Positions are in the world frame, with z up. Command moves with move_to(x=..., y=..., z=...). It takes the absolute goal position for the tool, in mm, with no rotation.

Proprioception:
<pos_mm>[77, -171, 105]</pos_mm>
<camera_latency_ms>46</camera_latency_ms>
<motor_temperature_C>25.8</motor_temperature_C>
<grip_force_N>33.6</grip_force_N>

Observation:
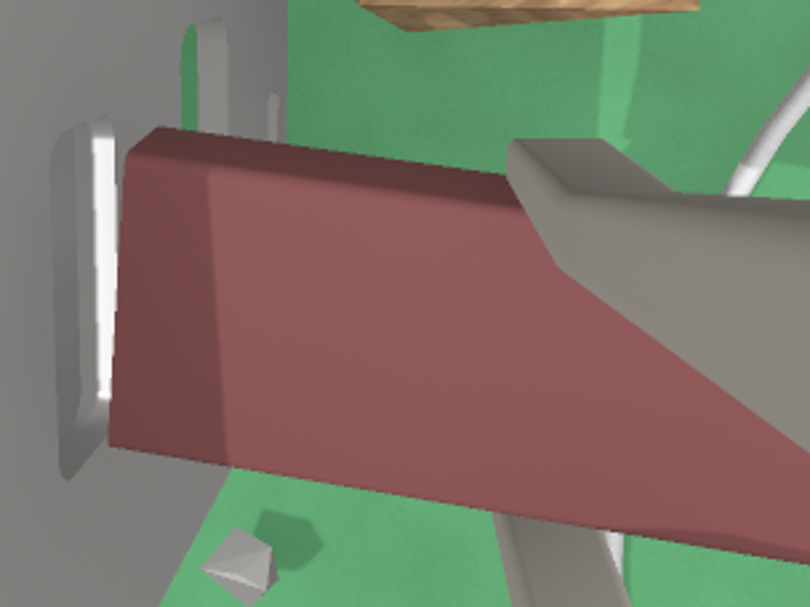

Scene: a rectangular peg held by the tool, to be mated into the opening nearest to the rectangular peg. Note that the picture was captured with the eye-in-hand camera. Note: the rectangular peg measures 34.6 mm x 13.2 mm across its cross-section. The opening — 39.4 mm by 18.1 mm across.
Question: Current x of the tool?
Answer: 77 mm
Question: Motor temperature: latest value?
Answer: 25.8 C
